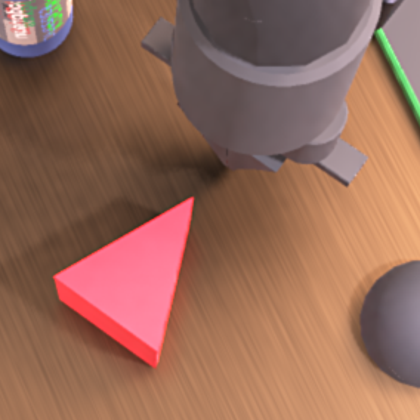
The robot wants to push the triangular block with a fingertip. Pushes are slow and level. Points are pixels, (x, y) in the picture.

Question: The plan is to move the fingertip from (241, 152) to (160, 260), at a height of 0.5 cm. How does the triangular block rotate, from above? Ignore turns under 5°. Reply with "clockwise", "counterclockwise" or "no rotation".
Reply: no rotation
